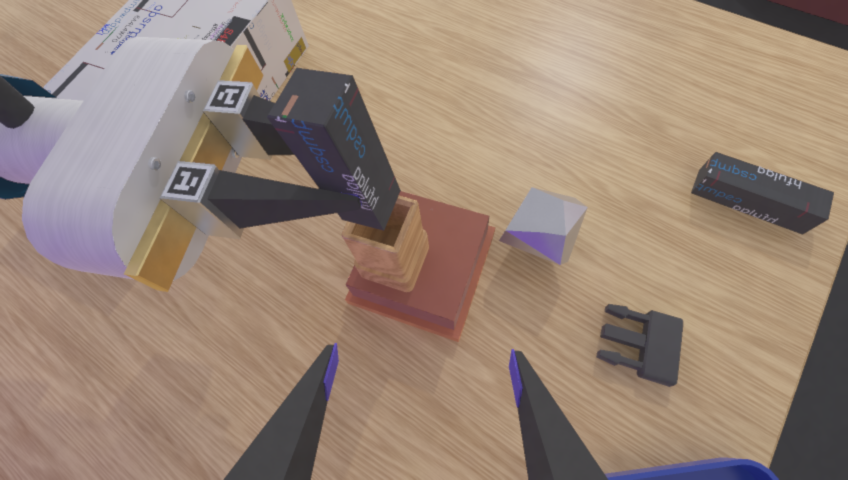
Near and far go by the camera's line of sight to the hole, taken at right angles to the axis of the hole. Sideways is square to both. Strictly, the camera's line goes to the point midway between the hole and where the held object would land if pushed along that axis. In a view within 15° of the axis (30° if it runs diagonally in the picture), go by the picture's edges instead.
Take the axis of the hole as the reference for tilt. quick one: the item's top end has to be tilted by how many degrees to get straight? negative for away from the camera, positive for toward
+3.0°
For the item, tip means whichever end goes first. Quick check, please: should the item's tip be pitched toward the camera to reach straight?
No
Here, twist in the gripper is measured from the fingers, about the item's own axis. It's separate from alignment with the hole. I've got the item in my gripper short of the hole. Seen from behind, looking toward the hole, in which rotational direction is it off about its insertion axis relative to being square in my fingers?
Clockwise
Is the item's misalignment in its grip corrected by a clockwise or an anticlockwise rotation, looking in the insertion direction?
Anticlockwise
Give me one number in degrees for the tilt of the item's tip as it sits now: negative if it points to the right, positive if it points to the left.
-5.0°
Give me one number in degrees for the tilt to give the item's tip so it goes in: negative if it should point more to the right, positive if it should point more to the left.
+5.0°
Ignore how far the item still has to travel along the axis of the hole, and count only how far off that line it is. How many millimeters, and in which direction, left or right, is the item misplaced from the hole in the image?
1.6 mm, left
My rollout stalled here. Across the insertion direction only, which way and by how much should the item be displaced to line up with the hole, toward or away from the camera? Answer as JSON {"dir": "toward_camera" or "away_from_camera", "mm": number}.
{"dir": "toward_camera", "mm": 0.9}
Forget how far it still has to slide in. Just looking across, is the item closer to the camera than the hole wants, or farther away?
farther away
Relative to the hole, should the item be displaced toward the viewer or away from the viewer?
Toward the viewer
